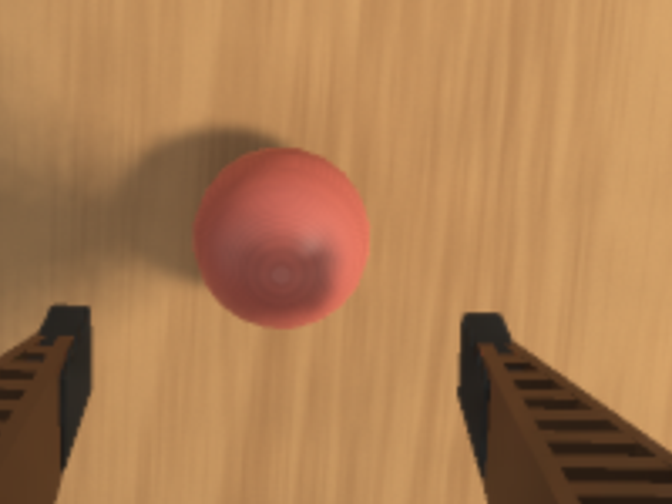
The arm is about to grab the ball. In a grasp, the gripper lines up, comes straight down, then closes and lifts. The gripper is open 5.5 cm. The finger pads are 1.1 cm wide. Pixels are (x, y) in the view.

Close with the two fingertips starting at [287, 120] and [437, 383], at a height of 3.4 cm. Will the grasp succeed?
No.
